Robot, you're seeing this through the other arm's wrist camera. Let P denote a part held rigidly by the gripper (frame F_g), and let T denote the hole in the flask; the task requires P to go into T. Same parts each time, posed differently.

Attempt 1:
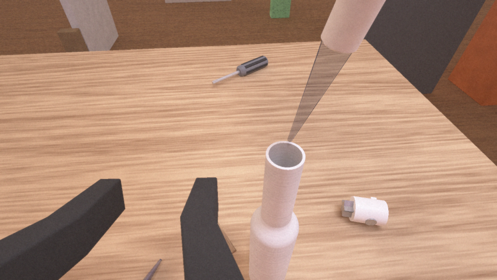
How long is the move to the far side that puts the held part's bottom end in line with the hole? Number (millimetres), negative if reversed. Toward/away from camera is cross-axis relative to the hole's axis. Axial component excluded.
-8

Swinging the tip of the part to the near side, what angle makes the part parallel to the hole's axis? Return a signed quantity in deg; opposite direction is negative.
5

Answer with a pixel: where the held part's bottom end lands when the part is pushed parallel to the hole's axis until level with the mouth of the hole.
(288, 144)

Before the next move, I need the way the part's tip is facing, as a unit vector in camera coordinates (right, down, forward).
[-0.17, 0.62, 0.77]

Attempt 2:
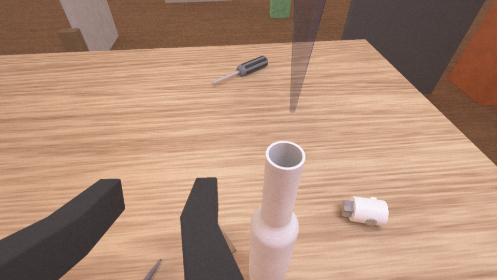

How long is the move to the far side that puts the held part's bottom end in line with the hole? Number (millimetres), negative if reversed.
0

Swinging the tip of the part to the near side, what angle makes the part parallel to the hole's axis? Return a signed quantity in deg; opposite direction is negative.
0

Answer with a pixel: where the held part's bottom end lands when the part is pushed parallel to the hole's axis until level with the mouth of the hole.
(285, 154)

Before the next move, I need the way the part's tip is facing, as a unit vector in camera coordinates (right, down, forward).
[0.01, 0.72, 0.69]

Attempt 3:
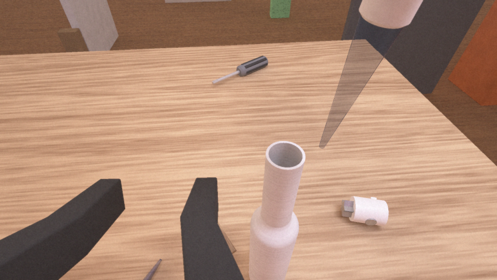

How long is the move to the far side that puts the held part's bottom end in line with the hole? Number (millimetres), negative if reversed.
6

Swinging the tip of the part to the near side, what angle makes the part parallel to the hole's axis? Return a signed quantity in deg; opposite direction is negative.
4

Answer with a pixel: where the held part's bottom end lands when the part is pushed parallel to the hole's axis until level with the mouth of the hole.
(314, 171)

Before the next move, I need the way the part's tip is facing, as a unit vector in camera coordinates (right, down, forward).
[-0.07, 0.65, 0.76]

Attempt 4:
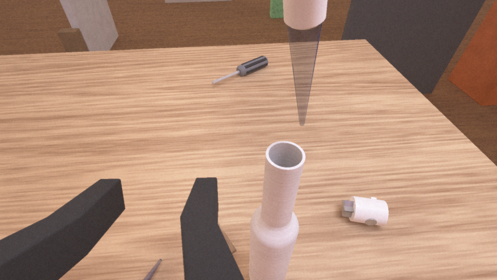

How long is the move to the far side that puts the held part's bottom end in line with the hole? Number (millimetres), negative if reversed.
-11

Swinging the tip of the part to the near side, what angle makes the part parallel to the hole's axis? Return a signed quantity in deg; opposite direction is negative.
12

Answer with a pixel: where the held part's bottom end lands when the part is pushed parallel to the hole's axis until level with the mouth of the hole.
(298, 141)

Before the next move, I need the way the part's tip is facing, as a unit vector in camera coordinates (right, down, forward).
[0.17, 0.58, 0.80]

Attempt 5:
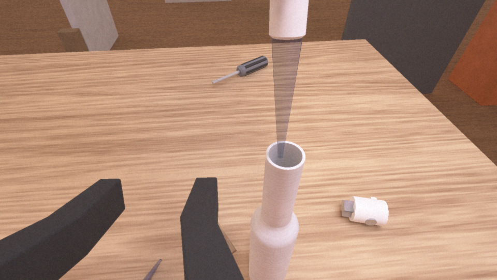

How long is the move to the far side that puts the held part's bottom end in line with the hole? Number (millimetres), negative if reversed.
5

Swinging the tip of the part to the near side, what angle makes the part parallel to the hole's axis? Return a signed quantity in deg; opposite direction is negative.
-12

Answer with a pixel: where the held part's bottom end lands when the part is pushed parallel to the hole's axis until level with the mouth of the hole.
(279, 160)

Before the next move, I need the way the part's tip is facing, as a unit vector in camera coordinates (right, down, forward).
[0.03, 0.85, 0.52]

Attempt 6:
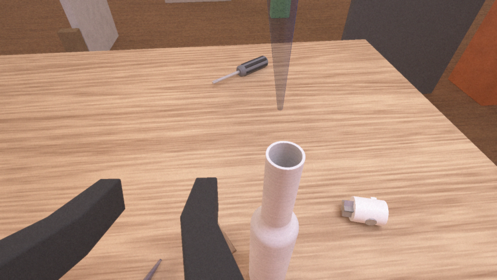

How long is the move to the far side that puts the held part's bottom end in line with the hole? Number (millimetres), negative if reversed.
-3

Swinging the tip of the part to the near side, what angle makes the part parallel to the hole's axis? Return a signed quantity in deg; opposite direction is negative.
2

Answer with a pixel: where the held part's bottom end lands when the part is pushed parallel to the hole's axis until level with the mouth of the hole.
(275, 149)

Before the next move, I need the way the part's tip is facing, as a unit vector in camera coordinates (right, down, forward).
[0.08, 0.70, 0.71]

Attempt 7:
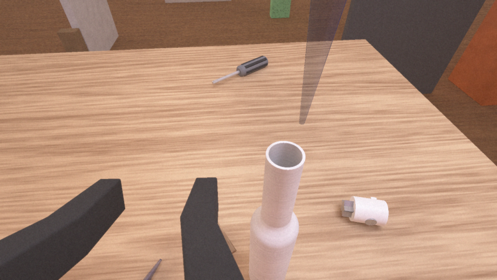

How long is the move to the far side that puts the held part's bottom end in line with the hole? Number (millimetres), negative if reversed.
1

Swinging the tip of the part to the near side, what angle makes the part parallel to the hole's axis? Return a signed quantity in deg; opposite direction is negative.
-2

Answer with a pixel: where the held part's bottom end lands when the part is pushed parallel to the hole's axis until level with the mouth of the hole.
(294, 158)

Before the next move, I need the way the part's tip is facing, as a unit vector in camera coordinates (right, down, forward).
[-0.02, 0.74, 0.67]
